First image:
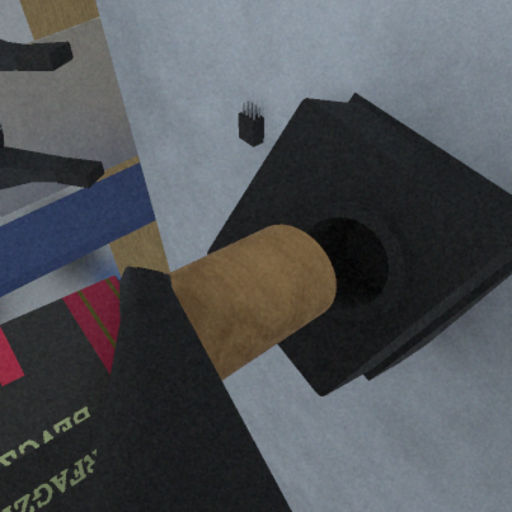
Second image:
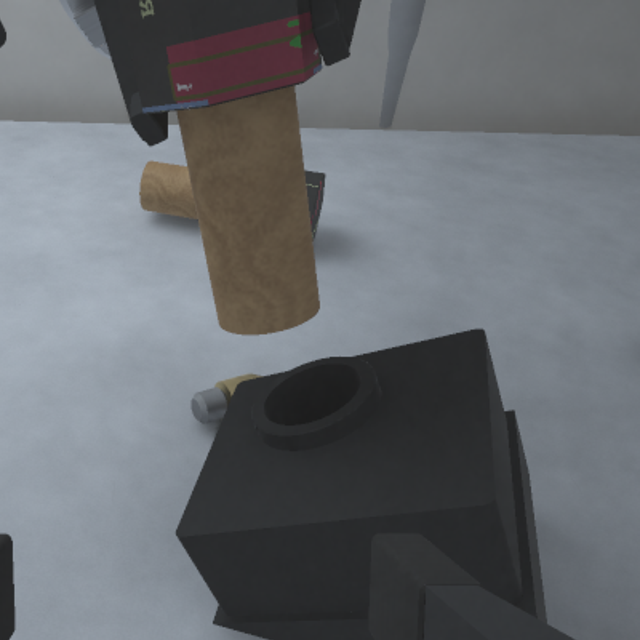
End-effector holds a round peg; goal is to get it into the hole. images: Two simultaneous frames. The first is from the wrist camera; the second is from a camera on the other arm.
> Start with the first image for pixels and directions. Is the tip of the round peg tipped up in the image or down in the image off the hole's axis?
Up
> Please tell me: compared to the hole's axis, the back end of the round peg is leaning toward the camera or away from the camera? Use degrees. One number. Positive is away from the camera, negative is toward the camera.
7.6
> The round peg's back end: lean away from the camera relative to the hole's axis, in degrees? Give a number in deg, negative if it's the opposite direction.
7.6
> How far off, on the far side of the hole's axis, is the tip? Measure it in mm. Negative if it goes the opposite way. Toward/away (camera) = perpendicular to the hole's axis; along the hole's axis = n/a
-2.2
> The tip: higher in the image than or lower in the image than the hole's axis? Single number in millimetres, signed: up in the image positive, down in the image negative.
1.5
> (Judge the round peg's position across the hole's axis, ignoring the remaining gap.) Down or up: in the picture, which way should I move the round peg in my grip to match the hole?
down
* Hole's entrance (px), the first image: (340, 262)
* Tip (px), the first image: (290, 271)
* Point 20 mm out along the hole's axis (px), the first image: (308, 270)
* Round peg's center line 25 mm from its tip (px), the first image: (236, 301)
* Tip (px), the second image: (268, 313)
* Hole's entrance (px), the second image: (310, 393)
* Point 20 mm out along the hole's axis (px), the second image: (290, 343)
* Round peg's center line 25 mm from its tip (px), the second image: (256, 234)
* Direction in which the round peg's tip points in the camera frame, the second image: [0.20, 0.84, 0.50]
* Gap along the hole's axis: 32.3 mm
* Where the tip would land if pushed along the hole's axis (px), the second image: (303, 395)
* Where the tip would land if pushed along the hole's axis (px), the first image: (344, 257)
